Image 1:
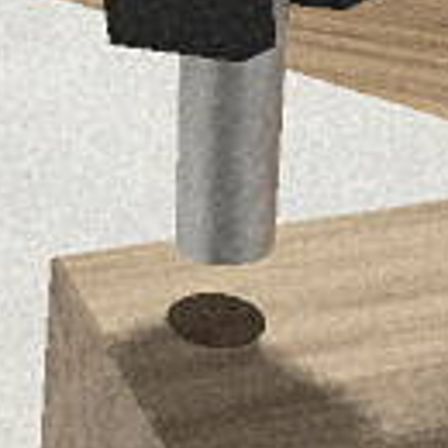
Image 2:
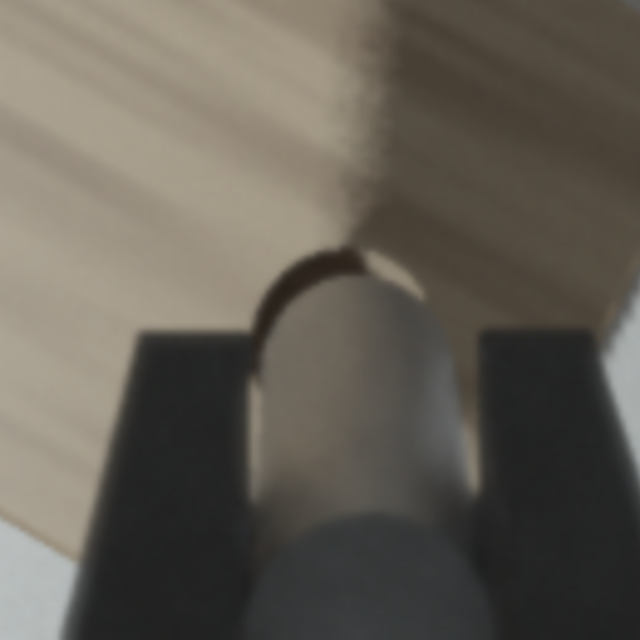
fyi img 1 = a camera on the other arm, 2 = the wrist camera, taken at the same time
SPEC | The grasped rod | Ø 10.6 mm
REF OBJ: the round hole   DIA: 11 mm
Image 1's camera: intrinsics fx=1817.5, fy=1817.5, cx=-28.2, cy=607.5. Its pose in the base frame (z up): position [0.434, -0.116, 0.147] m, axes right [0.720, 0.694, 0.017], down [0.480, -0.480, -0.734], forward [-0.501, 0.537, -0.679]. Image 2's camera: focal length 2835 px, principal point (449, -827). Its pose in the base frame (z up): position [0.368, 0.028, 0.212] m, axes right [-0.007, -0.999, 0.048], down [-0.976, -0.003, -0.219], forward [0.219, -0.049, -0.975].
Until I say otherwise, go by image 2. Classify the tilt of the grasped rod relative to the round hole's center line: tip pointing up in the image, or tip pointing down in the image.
Up
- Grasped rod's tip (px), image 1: (224, 242)
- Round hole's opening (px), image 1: (216, 320)
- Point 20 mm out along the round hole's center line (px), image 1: (236, 157)
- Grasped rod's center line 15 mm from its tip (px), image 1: (230, 108)
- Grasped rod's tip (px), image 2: (357, 374)
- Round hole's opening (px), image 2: (342, 346)
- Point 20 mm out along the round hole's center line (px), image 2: (347, 417)
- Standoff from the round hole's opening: 10.4 mm
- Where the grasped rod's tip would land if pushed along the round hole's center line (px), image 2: (354, 340)
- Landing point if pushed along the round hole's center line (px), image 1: (214, 323)
